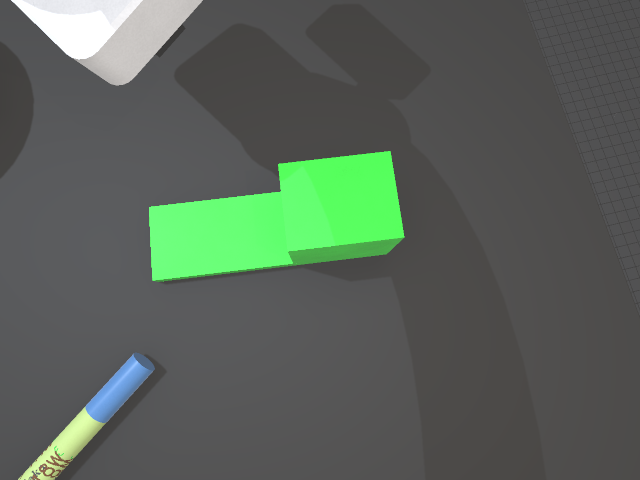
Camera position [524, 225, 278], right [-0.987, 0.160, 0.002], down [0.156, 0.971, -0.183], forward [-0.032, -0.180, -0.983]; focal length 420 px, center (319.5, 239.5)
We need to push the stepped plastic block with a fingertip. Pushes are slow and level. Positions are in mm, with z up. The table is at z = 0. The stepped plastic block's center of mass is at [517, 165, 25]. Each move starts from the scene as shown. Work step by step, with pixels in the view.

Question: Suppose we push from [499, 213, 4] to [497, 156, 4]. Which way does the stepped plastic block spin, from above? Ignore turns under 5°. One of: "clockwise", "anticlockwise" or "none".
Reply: Center of mass: [313, 218]
Path: [353, 292] to [341, 208]
Looking along the push, its line passes 20 mm right of the center of mass.
Pushing on the right turns it counterclockwise.
Answer: anticlockwise

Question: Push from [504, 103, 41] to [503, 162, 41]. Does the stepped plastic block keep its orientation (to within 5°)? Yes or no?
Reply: Center of mass: [313, 218]
Path: [318, 111] to [337, 203]
Looking along the push, its line passes 15 mm left of the center of mass.
Pushing on the left turns it clockwise.
Answer: No

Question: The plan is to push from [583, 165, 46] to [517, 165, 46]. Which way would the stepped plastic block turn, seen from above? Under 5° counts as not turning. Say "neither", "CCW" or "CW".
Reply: Center of mass: [313, 218]
Path: [198, 227] to [313, 209]
The line of the push goes through the center of mass.
That leaves almost no lever to turn it.
Answer: neither
